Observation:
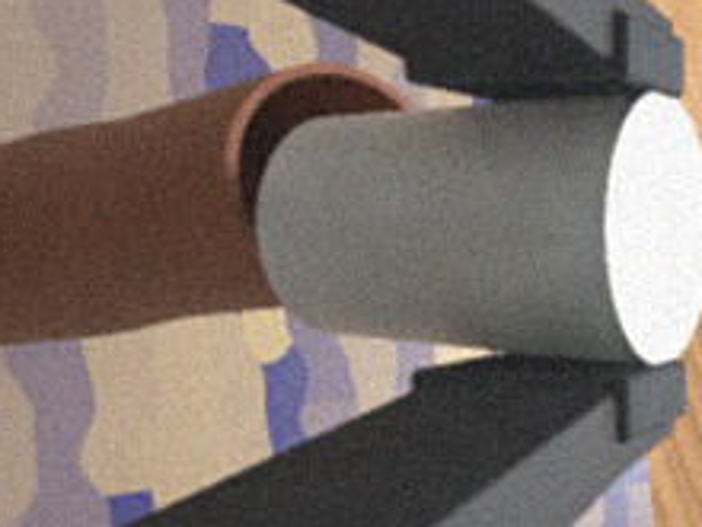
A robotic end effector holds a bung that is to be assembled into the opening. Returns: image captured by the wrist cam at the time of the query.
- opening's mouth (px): [347, 181]
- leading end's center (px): [338, 226]
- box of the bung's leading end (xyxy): [257, 118, 404, 333]
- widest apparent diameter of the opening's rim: 225 px
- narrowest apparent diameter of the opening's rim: 192 px
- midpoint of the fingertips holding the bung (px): [586, 229]
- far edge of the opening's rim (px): [436, 167]
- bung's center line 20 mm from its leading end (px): [488, 228]

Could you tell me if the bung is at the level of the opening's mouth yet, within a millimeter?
no
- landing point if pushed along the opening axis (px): [283, 235]
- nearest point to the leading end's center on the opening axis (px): [401, 171]

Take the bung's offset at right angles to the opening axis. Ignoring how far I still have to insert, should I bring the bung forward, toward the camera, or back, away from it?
I should bring it back.

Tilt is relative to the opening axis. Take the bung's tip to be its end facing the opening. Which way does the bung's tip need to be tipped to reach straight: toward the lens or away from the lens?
Away from the lens, by 18°.

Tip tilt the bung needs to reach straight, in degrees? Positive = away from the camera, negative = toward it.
+18°

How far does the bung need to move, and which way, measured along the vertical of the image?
5.3 mm toward the top

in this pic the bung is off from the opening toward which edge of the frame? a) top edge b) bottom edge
b

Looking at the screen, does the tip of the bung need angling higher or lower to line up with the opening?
Lower

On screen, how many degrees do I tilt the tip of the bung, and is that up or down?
9°, down
